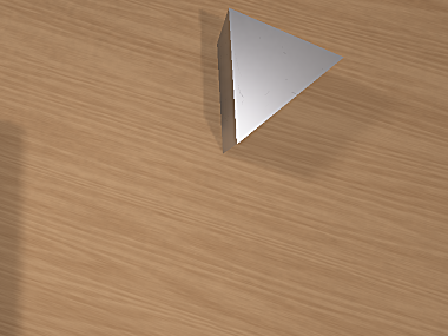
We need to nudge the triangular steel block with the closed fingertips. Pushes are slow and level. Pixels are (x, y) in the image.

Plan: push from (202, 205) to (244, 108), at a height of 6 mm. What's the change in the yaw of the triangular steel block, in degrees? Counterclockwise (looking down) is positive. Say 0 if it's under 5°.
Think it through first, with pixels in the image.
In the image, it goes mostly up.
The center of mass is at (258, 81). Projected to the push's height, it's at (251, 90).
The push's line passes through the center of mass.
Pushing up, through the center of mass, slides it with almost no turn.
Answer: 0
